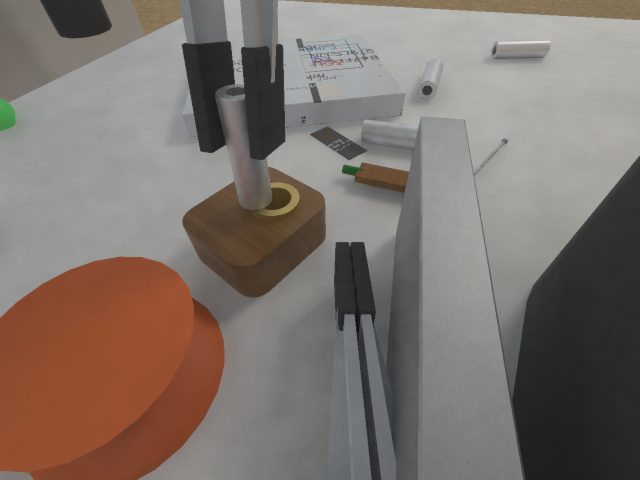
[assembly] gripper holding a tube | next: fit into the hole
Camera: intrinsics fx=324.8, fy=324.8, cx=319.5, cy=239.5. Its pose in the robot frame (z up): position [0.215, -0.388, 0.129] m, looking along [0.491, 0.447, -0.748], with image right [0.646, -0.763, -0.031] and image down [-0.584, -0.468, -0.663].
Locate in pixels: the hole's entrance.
(274, 198)
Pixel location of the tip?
(255, 199)
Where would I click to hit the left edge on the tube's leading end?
(239, 201)
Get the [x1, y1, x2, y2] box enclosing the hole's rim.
[257, 187, 291, 210]
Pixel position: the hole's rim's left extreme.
(257, 201)
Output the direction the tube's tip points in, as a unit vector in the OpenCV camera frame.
[0.01, 0.71, 0.70]
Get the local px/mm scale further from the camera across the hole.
1.4
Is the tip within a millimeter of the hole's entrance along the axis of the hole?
yes
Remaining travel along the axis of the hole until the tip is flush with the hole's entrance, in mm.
1 mm
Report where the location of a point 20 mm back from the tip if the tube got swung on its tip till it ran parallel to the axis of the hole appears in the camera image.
(247, 163)
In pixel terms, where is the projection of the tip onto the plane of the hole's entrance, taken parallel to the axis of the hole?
(256, 200)
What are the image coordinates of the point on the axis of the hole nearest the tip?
(274, 197)
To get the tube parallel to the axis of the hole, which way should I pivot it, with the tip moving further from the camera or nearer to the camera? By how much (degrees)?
3.4° further
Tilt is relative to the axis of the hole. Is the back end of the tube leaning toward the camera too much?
No
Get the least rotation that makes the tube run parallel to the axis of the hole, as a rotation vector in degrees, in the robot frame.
[1, -4, 0]
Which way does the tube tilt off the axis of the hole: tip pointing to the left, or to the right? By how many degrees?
2.2° left
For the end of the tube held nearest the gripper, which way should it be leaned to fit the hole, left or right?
left
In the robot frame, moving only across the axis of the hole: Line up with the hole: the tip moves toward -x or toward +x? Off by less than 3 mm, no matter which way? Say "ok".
+x
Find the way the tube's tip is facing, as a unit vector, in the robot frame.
[-0.07, -0.03, -1.00]
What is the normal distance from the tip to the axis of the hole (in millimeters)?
9
